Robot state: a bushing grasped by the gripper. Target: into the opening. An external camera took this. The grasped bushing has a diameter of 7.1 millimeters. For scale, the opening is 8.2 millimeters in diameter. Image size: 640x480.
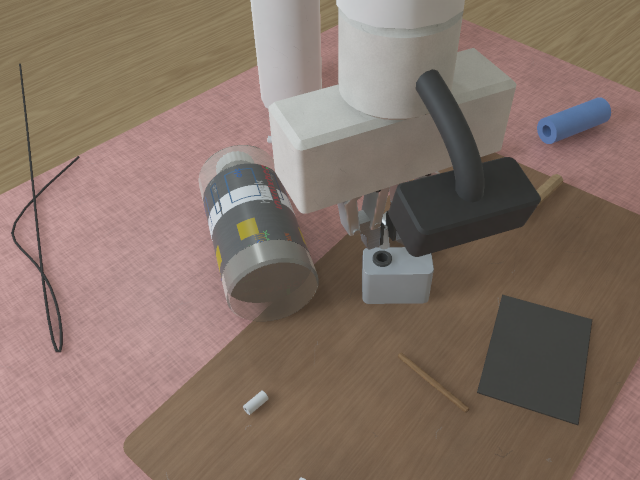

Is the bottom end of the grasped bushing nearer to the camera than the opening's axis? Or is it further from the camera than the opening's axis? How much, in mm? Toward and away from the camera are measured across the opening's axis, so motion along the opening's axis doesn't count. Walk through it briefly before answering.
Lower end at (384, 246), opening at (382, 257)
Gap along the axis ≈ 7.4 mm
Pushed straight in, it lands at (383, 253)
Its miss has a component of 3.8 px further from the camera
Scale that way ≈ 1.05 px/mm
Offset = 3.8 / 1.05 = 3.6 mm
So: Further, 3.6 mm
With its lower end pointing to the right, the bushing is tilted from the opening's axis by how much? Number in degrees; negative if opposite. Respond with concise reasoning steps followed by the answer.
Lower end at (384, 246)
10 mm back along its center line: (383, 234)
If it were straight, that would be at (385, 236)
The difference has a component of 1.9 px to the left
At about 1.46 px/mm, that's 1.9 / 1.46 = 1.3 mm
Its rear end leans asin(1.3 / 10) = 7° that way, so its lower end points to the right
So: 7
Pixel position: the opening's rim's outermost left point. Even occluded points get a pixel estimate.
(376, 256)
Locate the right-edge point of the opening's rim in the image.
(388, 257)
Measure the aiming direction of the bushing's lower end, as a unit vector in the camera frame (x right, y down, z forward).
[0.13, 0.80, 0.58]
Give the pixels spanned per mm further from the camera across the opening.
1.1
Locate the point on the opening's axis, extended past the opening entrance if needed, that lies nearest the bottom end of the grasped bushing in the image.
(382, 250)
